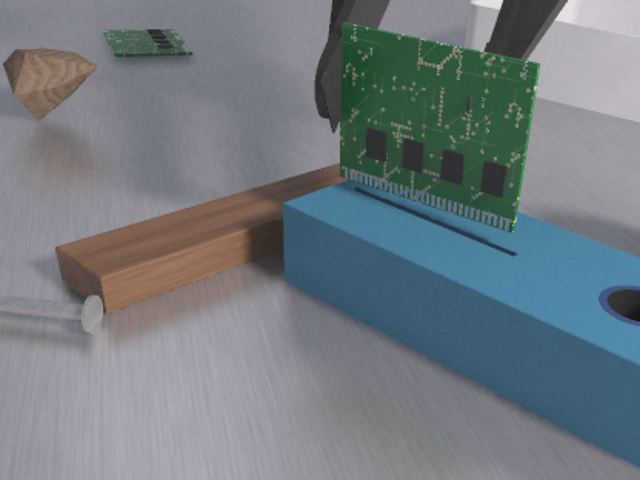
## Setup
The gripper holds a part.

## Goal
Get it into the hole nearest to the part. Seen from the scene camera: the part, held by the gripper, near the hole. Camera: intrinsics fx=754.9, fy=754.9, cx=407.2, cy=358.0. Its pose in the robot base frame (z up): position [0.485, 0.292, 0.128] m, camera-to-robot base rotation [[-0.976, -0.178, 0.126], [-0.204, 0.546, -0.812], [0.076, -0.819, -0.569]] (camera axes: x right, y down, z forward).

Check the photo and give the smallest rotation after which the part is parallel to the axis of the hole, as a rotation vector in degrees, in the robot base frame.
[-1, -1, 0]
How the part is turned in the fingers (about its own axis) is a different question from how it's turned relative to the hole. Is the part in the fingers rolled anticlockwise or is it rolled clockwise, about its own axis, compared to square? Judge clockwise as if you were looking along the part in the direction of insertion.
Clockwise
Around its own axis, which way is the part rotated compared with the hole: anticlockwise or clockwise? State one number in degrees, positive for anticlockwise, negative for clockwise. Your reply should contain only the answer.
5
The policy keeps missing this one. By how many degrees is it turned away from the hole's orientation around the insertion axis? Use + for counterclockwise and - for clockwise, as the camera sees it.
5°
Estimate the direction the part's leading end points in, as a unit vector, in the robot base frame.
[-0.01, 0.01, -1.00]
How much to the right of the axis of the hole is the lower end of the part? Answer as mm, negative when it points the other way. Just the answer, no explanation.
-2
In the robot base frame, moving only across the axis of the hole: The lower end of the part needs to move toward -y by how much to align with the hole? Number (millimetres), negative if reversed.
0
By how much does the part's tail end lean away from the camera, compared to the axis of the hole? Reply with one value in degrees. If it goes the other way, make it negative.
1
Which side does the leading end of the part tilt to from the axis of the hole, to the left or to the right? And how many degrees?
1 deg right
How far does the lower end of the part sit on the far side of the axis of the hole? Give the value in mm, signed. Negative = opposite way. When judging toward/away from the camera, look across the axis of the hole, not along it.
1
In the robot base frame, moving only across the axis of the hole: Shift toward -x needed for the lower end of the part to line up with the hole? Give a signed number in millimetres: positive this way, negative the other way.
3
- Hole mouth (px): [428, 218]
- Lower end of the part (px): [422, 202]
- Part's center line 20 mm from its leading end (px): [426, 139]
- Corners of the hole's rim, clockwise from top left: [350, 188], [355, 186], [517, 252], [512, 255]
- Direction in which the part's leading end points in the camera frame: [-0.06, 0.83, 0.56]
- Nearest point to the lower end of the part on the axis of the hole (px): [429, 204]
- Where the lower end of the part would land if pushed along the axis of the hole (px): [420, 216]
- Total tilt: 1 deg
